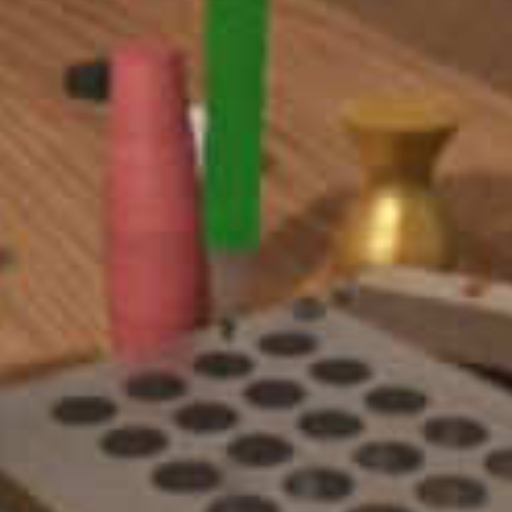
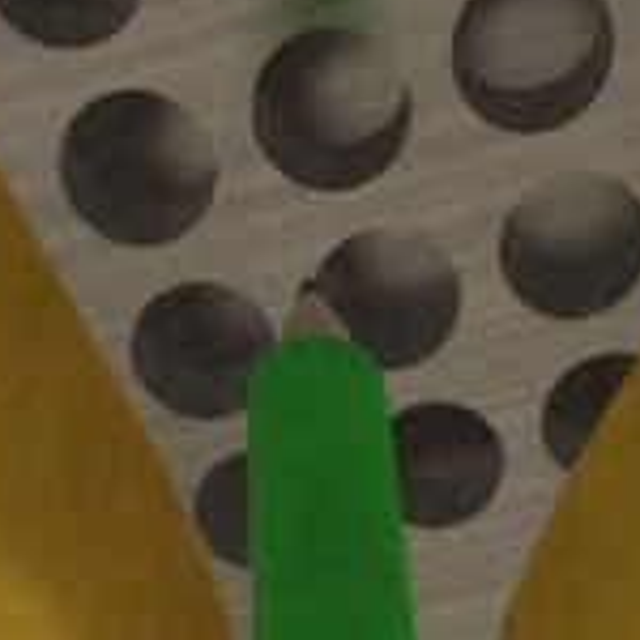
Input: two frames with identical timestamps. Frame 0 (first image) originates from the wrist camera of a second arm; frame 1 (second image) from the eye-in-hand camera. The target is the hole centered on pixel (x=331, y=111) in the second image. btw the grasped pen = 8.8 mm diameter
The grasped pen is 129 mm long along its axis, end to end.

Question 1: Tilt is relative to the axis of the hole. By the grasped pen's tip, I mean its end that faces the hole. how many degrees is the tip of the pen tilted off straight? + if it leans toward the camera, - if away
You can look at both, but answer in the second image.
-1.8°
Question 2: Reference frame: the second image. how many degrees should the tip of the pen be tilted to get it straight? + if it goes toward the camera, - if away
+1.8°
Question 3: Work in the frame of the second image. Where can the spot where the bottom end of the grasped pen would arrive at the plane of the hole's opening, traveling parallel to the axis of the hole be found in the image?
(308, 221)
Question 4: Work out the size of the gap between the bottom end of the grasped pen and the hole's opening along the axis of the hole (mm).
9.7 mm
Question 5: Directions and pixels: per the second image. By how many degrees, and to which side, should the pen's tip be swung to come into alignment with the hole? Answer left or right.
2.0 degrees, right
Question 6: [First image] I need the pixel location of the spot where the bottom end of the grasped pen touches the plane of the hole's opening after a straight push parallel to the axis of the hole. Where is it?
(228, 397)
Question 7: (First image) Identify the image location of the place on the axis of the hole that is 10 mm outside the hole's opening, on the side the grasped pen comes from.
(275, 336)
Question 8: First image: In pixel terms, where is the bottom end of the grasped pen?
(227, 341)
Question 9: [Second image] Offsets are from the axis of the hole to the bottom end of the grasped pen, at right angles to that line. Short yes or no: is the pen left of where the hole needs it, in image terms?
Yes
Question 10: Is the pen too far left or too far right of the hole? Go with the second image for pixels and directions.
left
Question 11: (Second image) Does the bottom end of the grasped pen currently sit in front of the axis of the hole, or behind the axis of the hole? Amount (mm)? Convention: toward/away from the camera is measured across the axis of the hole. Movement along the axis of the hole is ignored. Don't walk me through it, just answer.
behind, 7.7 mm
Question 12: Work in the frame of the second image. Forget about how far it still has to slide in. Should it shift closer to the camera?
Yes
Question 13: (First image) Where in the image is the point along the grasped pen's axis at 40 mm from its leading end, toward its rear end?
(234, 83)
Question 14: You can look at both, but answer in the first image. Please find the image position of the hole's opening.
(274, 393)
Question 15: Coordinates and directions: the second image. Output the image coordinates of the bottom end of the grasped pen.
(308, 283)
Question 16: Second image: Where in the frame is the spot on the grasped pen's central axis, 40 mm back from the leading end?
(331, 599)
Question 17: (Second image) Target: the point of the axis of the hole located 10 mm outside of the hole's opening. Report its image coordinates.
(332, 173)
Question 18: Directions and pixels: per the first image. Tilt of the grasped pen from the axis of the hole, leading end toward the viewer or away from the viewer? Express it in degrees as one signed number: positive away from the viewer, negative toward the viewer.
1.2
